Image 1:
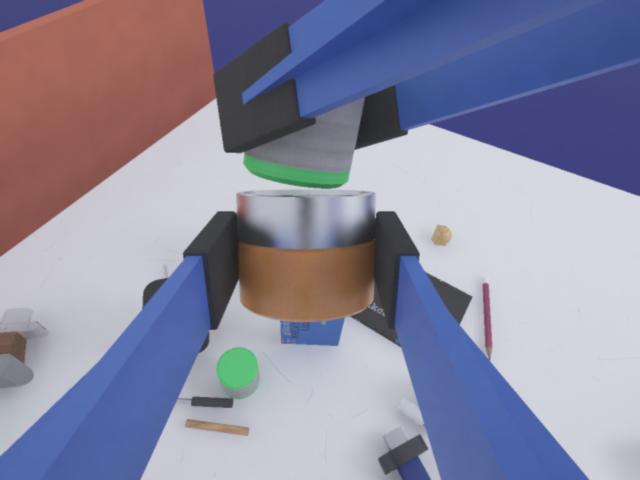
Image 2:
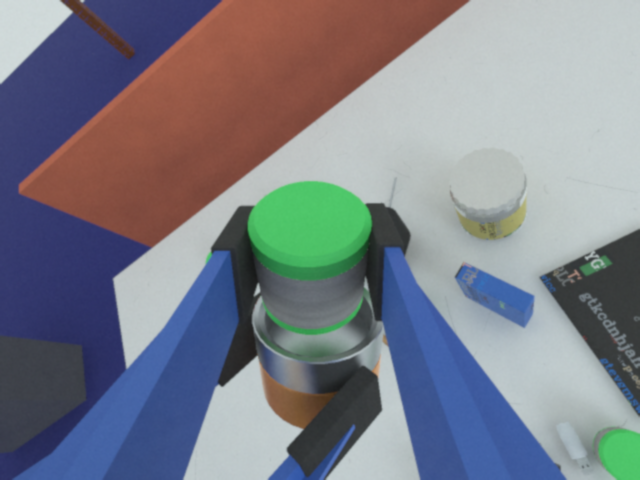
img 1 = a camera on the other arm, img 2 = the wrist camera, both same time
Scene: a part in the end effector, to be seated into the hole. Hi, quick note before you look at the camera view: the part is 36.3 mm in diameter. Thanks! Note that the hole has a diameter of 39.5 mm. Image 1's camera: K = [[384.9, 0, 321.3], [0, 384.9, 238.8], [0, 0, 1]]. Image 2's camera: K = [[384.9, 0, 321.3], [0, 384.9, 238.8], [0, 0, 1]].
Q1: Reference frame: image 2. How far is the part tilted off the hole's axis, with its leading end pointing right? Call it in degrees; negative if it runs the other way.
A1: 0
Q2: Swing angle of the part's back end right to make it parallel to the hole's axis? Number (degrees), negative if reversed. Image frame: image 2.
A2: 0
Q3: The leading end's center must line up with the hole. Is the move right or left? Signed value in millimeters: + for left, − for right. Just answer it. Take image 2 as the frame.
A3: -2
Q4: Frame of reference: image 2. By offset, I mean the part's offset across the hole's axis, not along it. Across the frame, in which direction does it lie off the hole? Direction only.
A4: left
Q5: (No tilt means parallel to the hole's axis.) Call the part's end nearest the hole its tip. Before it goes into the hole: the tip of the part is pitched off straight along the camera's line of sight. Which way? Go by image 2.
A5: Away from the lens
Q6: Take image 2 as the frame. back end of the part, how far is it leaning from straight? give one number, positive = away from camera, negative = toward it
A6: -13°
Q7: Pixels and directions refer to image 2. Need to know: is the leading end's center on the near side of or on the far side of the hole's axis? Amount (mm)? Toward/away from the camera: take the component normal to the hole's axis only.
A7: far side, 3 mm
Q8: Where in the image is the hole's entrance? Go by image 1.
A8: (306, 191)
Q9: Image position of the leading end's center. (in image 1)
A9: (295, 176)
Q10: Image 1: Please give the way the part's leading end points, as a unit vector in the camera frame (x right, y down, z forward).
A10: [-0.17, 0.93, 0.31]
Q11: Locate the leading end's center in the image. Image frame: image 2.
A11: (312, 293)
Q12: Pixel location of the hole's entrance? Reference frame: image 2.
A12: (318, 309)
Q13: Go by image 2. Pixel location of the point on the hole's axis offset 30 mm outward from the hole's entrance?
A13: (316, 240)
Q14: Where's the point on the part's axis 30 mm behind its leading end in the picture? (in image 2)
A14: (310, 235)
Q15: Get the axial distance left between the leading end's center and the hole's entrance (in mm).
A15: 5 mm
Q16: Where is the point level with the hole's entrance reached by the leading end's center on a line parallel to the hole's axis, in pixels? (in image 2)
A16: (313, 304)
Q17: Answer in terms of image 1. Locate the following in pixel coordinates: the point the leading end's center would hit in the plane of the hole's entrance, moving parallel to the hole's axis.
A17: (295, 191)
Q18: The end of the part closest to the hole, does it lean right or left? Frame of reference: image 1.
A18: It leans left.
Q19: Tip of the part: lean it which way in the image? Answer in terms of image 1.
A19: Right
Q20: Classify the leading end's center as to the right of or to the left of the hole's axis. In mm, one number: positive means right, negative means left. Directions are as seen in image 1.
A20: -4
